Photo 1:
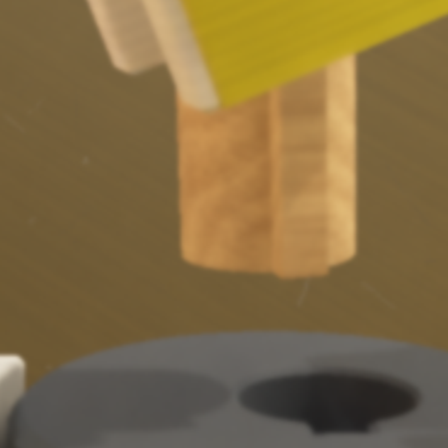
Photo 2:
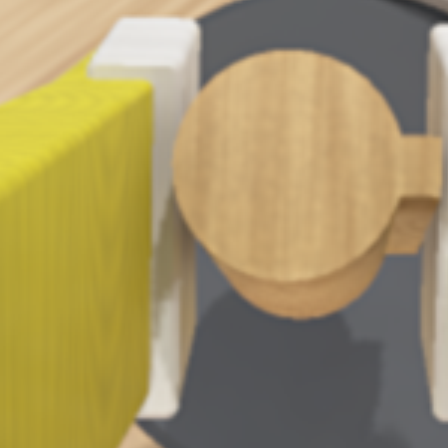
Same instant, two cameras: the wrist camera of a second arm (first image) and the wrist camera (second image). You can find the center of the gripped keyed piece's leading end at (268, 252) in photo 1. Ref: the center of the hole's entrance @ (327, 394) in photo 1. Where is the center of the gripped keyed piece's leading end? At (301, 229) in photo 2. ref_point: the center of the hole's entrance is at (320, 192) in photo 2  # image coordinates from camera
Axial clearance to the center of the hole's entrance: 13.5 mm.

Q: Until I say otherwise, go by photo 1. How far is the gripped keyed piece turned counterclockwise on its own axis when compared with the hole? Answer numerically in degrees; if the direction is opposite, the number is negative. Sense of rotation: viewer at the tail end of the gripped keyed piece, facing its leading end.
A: 11.9
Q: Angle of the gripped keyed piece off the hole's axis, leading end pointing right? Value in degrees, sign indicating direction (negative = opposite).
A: 2.1
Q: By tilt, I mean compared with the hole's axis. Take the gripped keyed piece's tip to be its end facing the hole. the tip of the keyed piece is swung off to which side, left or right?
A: right
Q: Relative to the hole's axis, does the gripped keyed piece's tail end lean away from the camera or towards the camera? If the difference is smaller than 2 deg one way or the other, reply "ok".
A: ok
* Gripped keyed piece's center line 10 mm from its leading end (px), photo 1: (266, 143)
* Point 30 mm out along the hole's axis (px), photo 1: (337, 71)
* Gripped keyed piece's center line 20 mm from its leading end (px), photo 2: (296, 205)
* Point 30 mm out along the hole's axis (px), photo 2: (321, 136)
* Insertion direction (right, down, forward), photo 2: [-0.07, 0.25, 0.97]
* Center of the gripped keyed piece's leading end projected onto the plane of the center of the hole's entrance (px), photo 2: (302, 248)
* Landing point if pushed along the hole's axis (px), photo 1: (266, 393)
